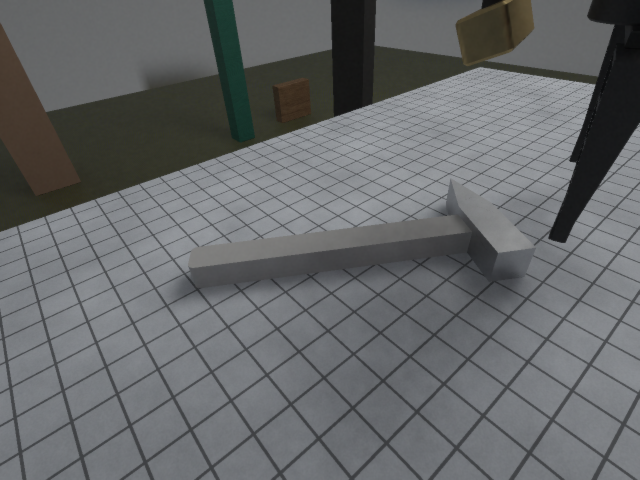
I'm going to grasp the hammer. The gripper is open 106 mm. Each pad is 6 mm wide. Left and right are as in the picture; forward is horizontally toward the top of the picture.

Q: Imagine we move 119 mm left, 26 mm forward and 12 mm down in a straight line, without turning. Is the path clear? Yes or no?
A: No
